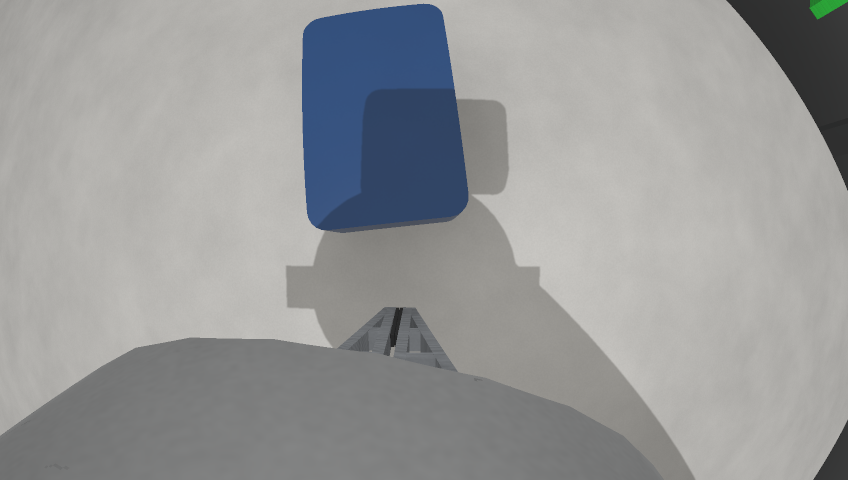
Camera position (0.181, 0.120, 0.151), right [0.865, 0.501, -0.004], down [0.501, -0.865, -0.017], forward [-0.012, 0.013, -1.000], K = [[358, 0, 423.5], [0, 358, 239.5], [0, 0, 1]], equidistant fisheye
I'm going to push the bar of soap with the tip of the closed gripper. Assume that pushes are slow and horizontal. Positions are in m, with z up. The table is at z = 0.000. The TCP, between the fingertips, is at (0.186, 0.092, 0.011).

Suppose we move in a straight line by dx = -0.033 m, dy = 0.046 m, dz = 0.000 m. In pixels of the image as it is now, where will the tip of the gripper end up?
(386, 169)

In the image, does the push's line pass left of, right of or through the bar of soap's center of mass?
Through it

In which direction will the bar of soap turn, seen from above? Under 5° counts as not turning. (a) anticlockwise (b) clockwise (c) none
c

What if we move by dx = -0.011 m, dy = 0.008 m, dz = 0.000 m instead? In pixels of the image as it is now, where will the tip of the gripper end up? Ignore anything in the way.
(386, 281)
